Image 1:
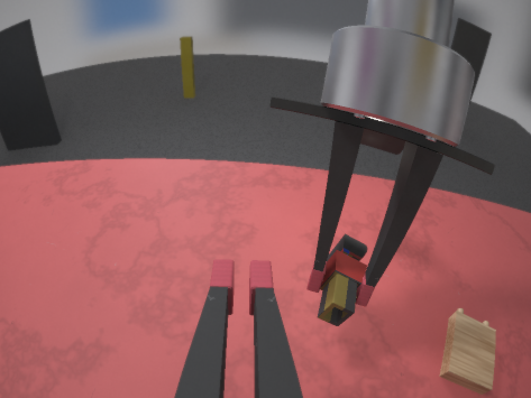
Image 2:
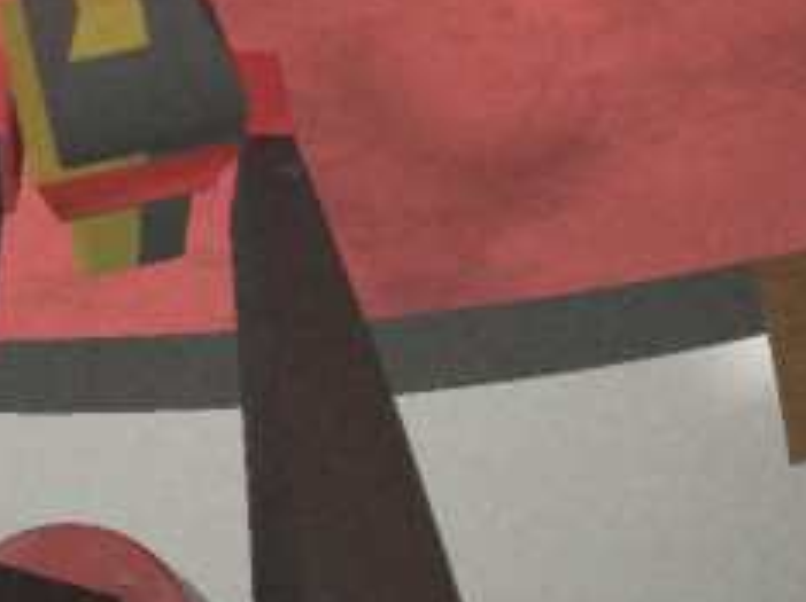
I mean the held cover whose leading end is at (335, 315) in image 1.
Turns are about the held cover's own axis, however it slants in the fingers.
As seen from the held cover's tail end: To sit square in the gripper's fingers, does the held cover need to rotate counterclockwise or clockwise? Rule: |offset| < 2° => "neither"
Clockwise
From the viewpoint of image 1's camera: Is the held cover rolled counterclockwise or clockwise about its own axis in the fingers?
Clockwise
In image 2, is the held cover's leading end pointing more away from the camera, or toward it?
Away
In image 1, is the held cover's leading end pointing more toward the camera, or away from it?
Toward
